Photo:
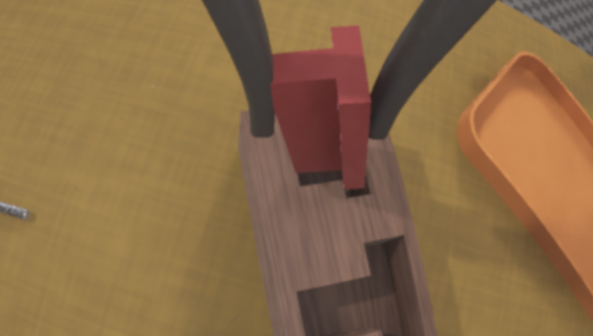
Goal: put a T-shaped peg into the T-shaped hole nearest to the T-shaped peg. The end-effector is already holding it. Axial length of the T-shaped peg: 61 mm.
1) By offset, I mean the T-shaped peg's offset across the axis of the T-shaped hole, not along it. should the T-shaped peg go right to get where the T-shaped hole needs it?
yes
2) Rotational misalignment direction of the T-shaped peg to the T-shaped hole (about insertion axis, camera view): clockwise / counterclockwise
clockwise
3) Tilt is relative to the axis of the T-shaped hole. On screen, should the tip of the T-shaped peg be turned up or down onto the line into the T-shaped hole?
up
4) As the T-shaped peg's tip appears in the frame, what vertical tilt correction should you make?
Tip tilted up
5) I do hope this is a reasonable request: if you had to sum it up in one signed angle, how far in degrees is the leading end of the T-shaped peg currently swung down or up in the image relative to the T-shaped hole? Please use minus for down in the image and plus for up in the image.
-5°
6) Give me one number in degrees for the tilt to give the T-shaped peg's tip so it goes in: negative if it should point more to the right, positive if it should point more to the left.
+16°
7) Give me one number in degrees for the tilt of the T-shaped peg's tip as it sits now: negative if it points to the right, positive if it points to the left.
-16°
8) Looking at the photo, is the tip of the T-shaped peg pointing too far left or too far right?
It's pointing too far right.
